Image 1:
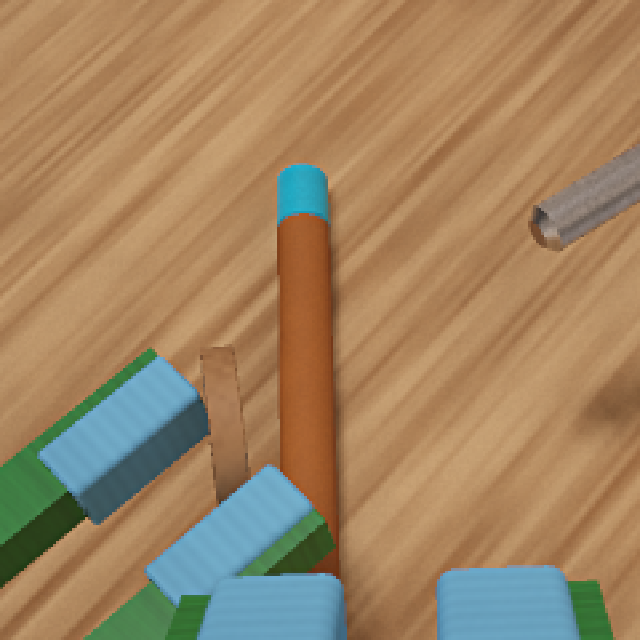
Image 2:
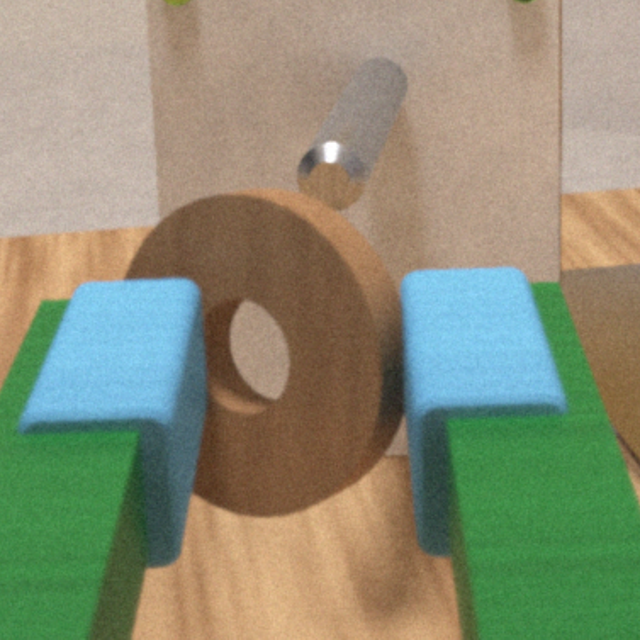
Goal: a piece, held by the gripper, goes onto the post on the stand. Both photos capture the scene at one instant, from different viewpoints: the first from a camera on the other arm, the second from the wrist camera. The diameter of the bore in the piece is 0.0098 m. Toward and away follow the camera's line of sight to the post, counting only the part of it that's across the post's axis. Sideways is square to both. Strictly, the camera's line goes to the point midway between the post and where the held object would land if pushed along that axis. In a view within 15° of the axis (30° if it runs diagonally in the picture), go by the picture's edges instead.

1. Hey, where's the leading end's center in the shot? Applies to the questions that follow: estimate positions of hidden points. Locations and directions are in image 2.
(275, 344)

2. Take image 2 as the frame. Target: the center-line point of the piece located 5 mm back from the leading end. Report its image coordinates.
(242, 355)

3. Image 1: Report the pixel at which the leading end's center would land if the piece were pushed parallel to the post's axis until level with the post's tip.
(551, 241)

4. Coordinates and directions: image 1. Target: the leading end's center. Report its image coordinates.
(242, 431)

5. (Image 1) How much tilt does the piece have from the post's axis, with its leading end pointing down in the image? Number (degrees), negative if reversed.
25

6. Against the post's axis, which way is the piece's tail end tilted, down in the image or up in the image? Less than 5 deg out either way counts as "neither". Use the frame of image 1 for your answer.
up

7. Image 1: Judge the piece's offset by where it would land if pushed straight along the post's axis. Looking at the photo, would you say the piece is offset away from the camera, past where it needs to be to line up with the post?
No

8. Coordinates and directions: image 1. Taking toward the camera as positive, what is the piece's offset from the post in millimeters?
4.2 mm

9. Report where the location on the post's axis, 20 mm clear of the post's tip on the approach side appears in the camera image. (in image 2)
(304, 228)

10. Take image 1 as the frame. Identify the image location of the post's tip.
(537, 234)

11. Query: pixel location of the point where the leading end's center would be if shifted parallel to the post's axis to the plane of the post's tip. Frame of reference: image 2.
(361, 163)

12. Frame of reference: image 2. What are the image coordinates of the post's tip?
(329, 181)

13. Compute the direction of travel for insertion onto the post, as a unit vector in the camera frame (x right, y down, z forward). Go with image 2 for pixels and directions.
[0.12, -0.24, 0.96]

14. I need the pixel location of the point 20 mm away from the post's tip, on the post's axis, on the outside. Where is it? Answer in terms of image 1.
(442, 292)

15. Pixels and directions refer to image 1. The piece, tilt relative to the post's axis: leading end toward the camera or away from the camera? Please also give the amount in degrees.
6 deg toward

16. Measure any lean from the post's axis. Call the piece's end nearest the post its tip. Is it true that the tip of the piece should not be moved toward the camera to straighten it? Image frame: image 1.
Yes

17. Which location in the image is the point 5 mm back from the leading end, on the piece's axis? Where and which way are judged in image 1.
(210, 434)
